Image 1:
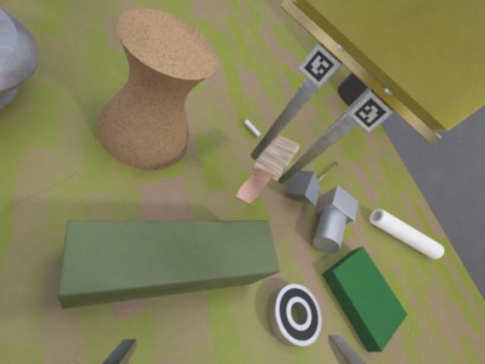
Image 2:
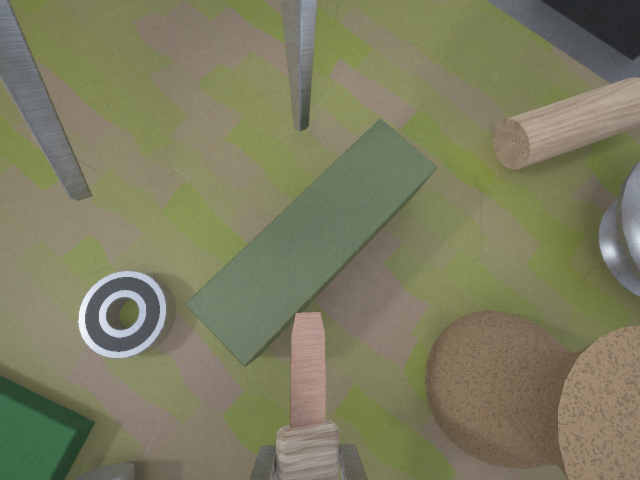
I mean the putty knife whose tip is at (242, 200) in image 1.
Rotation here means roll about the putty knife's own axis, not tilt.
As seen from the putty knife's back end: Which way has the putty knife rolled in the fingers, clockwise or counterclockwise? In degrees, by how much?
clockwise, 18.6°
